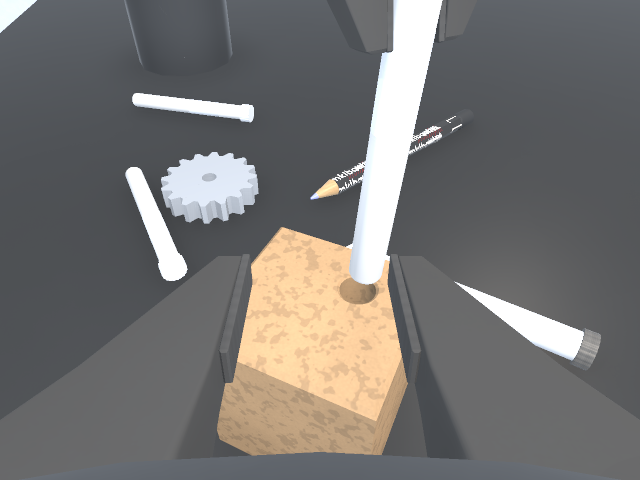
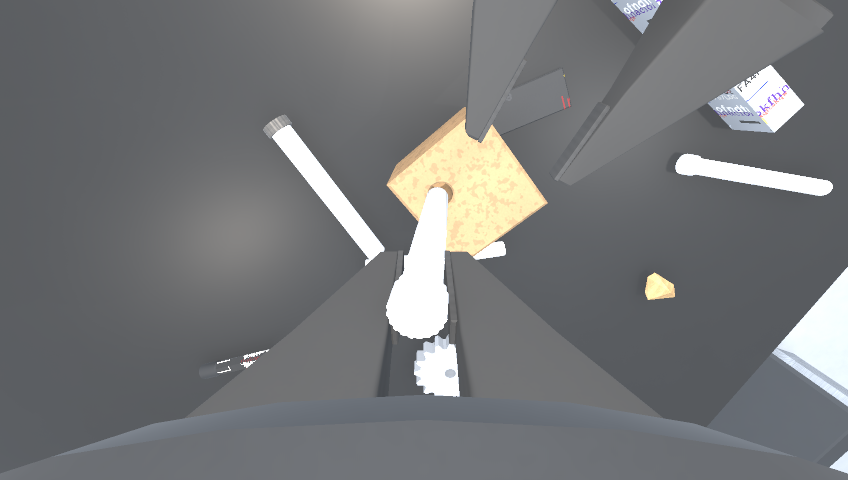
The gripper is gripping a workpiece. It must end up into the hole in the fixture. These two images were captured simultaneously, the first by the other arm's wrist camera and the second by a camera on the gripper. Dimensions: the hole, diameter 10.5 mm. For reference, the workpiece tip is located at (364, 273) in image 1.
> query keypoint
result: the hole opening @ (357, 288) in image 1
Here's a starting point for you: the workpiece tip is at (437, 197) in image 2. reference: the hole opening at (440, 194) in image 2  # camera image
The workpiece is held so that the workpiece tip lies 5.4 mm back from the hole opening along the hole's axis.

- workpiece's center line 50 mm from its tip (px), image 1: (396, 102)
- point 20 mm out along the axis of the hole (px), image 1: (362, 235)
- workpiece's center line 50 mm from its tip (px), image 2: (429, 240)
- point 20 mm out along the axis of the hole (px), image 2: (443, 207)
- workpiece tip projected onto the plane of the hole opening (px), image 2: (436, 194)
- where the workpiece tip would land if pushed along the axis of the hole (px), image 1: (363, 286)
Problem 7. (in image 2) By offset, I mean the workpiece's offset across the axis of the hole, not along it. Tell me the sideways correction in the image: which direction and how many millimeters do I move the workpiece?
Right, 2 mm
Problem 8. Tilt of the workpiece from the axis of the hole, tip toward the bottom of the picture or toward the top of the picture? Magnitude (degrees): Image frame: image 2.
0 degrees
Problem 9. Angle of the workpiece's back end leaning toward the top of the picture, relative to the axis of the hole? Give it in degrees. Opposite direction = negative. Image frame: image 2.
0
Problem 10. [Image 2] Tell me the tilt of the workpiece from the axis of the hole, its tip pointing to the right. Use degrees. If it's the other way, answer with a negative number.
5
